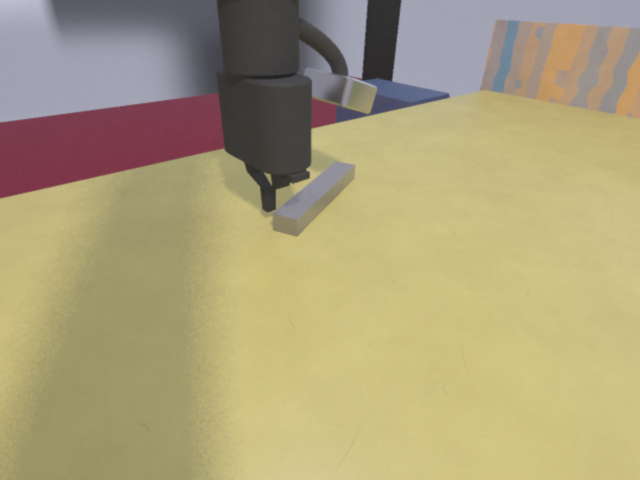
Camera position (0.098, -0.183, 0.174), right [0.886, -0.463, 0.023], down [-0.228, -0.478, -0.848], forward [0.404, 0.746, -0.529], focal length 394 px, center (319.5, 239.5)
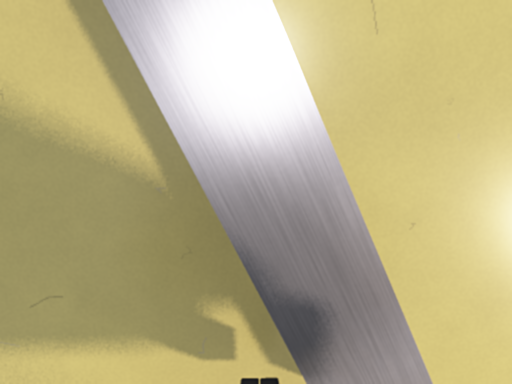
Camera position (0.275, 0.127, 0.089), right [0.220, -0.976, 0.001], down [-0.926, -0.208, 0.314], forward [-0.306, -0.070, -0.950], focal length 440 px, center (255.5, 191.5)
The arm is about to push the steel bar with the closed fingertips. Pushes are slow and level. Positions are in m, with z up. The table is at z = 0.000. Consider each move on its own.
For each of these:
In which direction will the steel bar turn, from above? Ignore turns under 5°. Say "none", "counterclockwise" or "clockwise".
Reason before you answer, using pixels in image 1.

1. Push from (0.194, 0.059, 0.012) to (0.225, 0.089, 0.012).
Center of mass: (319, 193)
Path: (280, 239) to (300, 214)
The line of the push goes through the center of mass.
That leaves almost no lever to turn it.
Answer: none

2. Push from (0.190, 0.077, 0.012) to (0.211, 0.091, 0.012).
Center of mass: (319, 193)
Path: (266, 229) to (283, 217)
The line of the push goes through the center of mass.
That leaves almost no lever to turn it.
Answer: none

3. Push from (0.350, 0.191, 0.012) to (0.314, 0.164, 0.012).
Center of mass: (319, 193)
Path: (358, 156) to (344, 168)
The line of the push goes through the center of mass.
That leaves almost no lever to turn it.
Answer: none

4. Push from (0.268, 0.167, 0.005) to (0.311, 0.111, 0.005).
Center of mass: (319, 193)
Path: (305, 180) to (368, 193)
Looking along the push, its line passes 0.029 m left of the center of mass.
Pushing on the left turns it clockwise.
Answer: clockwise

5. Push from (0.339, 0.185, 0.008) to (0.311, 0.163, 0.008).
Center of mass: (319, 193)
Path: (353, 161) to (342, 172)
The line of the push goes through the center of mass.
That leaves almost no lever to turn it.
Answer: none
